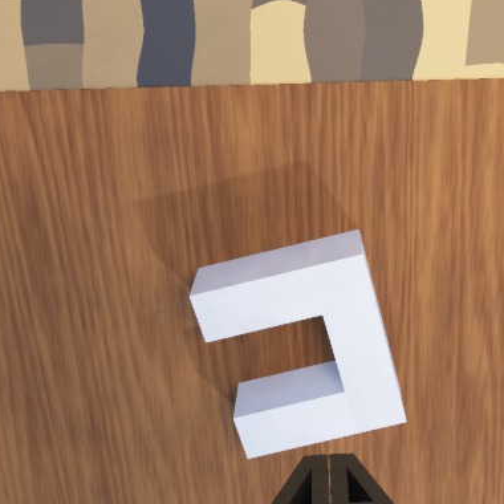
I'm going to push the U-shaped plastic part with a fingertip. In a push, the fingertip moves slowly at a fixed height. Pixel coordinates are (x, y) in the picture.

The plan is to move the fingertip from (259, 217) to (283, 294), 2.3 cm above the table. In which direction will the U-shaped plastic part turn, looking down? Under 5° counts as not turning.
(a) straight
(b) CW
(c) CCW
a
